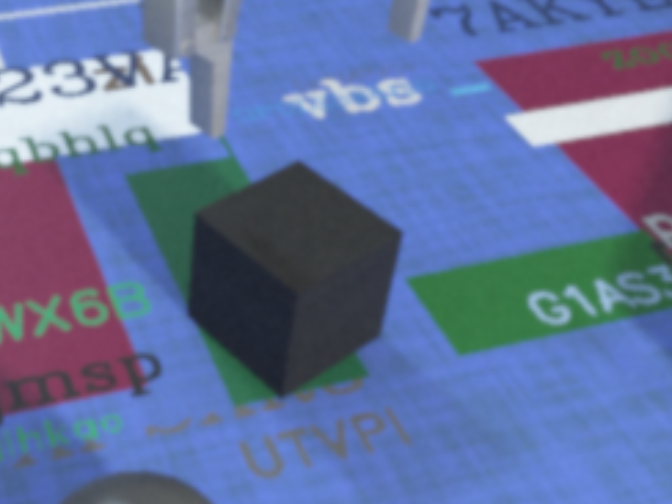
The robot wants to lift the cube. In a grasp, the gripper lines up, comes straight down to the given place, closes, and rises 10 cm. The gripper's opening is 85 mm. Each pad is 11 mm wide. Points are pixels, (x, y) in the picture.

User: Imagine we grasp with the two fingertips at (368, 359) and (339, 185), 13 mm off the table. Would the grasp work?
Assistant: No
